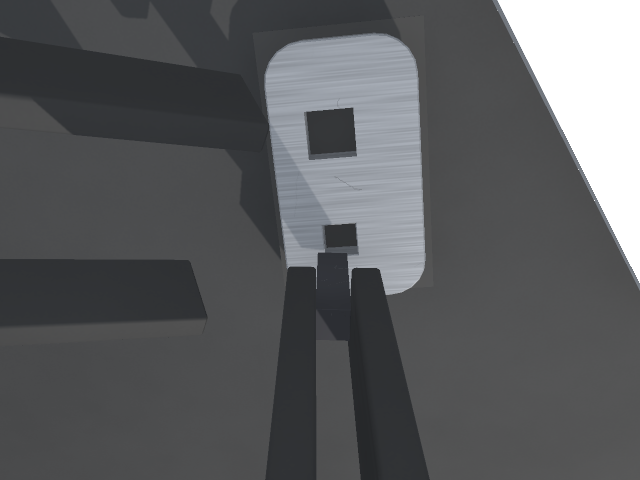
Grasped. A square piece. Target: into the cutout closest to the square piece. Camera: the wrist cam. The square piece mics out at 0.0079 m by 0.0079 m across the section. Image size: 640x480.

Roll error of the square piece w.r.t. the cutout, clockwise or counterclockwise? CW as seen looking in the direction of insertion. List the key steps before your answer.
Across its tip, its midline runs from [317, 265] to [346, 266]
Matched to the cutout, that would run from [317, 267] to [346, 264]
So it's rolled about 7° clockwise
So: clockwise
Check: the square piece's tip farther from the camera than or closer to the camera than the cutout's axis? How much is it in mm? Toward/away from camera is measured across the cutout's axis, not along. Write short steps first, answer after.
Tip at [332, 265], cutout at [340, 240]
Gap along the axis ≈ 3.9 mm
Pushed straight in, it lands at [332, 260]
Its miss has a component of 20.8 px farther from the camera
Scale that way ≈ 3.36 px/mm
Offset = 20.8 / 3.36 = 6.2 mm
So: farther, 6.2 mm
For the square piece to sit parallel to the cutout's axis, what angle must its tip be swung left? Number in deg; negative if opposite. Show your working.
Tip at [332, 265]
30 mm back along its center line: [332, 319]
If it were straight, that would be at [326, 317]
The difference has a component of 5.9 px right
At about 4.4 px/mm, that's 5.9 / 4.4 = 1.3 mm
Its tail end leans asin(1.3 / 30) = 2° that way, so its tip points left
So: -2
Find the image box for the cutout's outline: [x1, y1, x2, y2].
[322, 223, 357, 256]
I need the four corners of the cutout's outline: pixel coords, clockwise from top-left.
[322, 225], [355, 223], [357, 254], [325, 256]
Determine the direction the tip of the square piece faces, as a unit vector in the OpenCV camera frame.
[0.02, -0.36, 0.93]
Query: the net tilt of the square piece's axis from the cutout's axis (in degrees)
3 degrees
